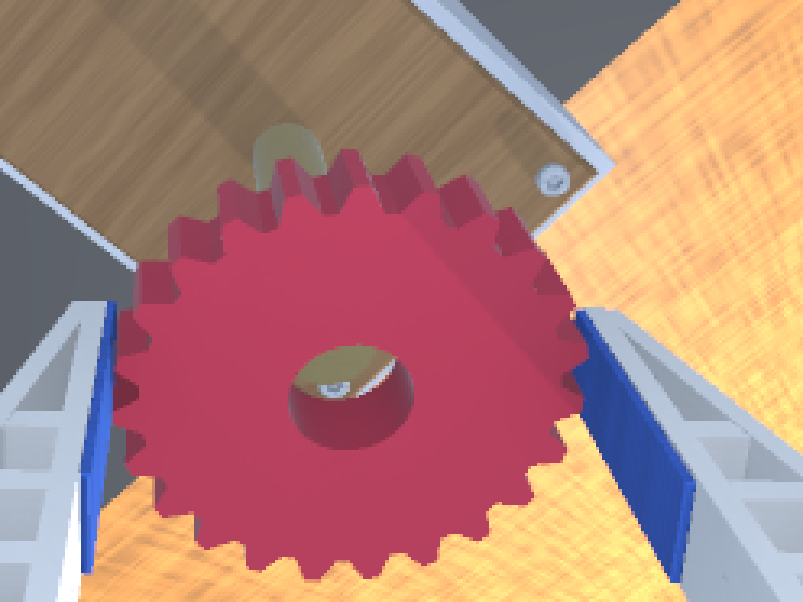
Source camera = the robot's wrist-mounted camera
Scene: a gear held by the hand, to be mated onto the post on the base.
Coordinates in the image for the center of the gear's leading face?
(338, 350)
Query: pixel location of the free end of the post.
(329, 343)
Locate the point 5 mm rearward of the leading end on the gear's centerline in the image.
(346, 379)
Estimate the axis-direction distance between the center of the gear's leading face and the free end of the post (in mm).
1.5 mm
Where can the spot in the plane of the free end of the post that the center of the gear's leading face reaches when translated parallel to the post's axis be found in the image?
(337, 343)
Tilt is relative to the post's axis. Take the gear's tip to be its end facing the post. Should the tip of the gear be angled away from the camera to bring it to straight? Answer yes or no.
yes
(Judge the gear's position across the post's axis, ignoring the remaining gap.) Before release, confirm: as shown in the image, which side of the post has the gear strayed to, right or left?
Right
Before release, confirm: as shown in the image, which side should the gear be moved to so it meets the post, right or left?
Left
